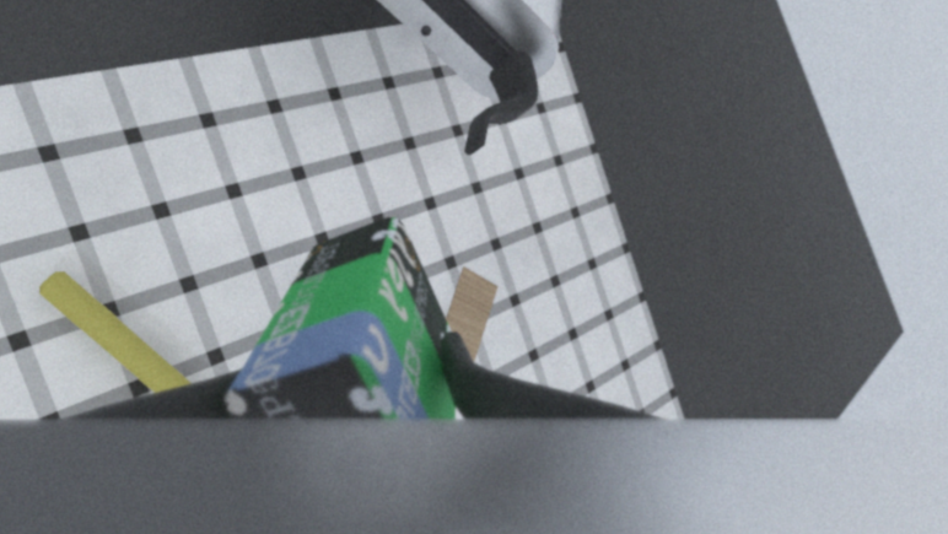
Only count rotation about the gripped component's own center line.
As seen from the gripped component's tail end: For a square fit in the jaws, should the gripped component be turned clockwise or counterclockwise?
clockwise

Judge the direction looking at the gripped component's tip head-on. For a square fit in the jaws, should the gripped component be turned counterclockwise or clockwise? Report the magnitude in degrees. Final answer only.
counterclockwise, 24.6°
